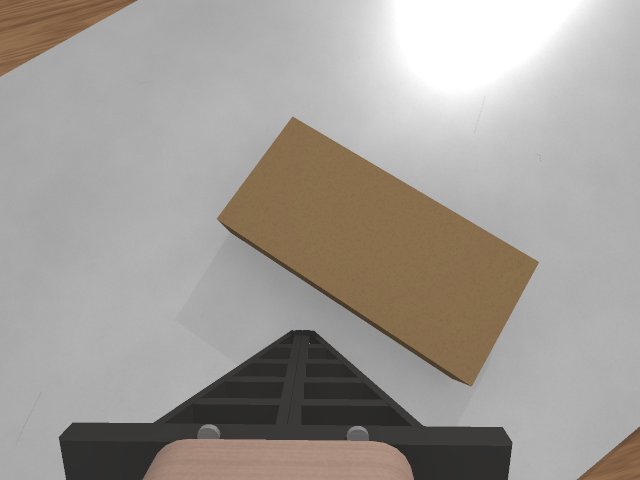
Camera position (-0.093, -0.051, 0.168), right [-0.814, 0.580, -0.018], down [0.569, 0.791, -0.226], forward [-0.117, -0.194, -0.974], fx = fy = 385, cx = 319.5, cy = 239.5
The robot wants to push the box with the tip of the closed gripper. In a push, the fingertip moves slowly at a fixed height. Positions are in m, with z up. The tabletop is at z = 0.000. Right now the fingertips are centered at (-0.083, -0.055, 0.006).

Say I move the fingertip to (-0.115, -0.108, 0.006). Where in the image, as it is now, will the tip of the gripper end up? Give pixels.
(293, 194)

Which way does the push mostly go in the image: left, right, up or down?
up

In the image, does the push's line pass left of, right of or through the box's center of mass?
Left of it

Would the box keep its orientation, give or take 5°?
No

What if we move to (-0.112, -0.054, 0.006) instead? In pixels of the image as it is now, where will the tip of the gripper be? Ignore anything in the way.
(361, 296)

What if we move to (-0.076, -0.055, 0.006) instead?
(287, 345)

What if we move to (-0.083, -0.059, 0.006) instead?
(297, 327)
